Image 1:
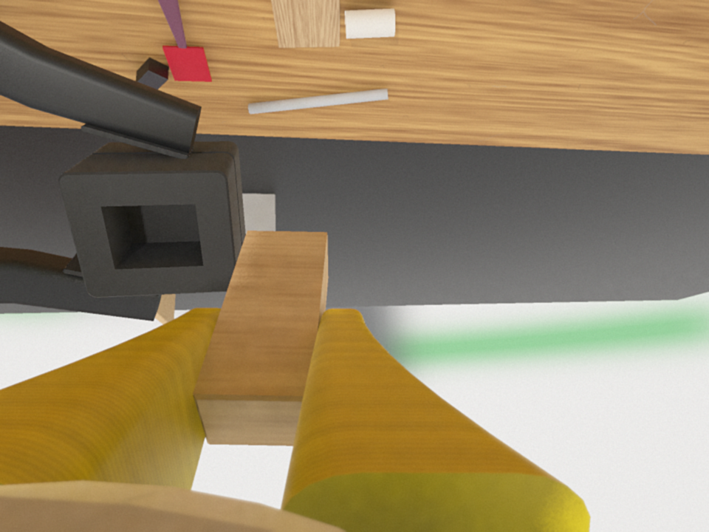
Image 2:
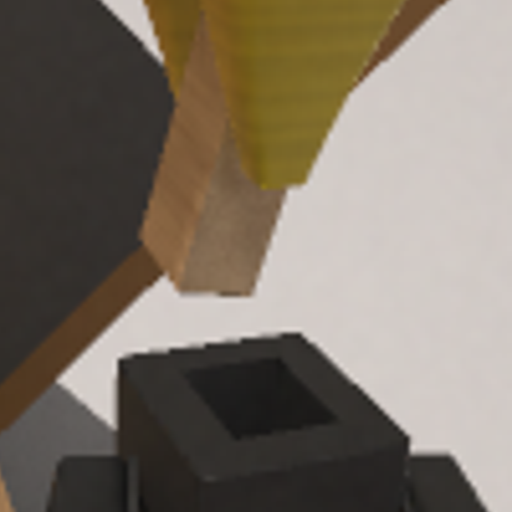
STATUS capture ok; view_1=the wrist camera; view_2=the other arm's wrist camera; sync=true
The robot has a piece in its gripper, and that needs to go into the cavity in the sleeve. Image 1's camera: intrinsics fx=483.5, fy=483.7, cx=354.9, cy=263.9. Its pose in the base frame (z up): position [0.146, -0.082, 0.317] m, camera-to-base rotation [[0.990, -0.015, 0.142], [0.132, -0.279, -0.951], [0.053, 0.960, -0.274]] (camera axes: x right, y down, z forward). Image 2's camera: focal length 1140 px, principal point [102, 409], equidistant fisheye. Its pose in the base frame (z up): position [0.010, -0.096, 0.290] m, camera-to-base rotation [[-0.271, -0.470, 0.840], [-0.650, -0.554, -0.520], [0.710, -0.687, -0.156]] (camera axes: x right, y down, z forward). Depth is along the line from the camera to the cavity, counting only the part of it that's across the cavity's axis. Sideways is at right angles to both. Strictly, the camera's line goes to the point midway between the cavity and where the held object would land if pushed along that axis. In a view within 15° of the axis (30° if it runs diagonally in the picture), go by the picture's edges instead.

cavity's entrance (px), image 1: [154, 237]
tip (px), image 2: [193, 269]
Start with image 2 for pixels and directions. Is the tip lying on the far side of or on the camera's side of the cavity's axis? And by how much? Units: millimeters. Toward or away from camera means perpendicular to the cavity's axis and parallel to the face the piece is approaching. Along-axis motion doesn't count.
far side, 25.1 mm
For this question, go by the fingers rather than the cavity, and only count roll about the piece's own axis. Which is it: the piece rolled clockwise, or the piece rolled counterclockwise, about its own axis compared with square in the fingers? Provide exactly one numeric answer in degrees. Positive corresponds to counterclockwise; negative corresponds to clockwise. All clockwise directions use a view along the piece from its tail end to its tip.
-1
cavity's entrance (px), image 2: [257, 395]
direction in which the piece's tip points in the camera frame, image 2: [-0.23, 0.81, 0.54]
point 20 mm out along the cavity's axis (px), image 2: [268, 238]
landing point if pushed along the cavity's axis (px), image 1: [289, 242]
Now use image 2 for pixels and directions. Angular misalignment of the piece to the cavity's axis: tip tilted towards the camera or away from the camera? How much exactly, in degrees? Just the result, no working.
away, 3 deg
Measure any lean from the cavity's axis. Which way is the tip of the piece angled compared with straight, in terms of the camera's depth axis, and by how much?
Away from the camera, 3°
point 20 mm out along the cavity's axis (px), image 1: [125, 285]
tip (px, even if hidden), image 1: [289, 253]
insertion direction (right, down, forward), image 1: [-0.13, -0.44, 0.89]
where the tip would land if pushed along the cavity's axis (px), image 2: [192, 306]
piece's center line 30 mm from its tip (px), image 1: [266, 372]
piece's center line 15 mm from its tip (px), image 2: [223, 170]
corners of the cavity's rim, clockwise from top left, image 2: [179, 371], [277, 356], [341, 421], [234, 440]
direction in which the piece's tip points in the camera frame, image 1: [0.01, -0.61, 0.79]
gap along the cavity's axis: 5.6 mm
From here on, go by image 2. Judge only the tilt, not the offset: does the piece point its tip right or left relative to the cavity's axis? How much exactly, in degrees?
left, 14 deg
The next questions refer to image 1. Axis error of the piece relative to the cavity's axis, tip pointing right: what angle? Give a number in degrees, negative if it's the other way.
4
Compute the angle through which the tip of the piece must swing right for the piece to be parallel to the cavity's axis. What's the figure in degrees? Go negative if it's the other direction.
-4
